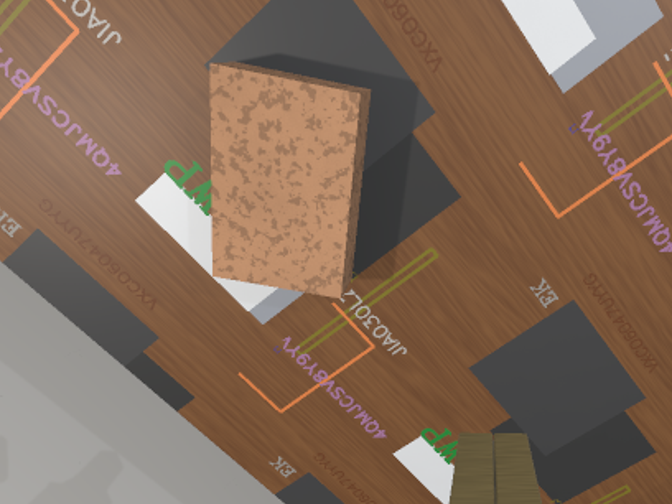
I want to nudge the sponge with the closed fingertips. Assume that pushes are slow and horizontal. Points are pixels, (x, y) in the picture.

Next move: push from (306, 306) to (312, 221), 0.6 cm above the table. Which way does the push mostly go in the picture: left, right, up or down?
up

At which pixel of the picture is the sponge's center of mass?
(290, 185)

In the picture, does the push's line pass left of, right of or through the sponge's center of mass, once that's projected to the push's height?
Right of it

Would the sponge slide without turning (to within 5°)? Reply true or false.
false
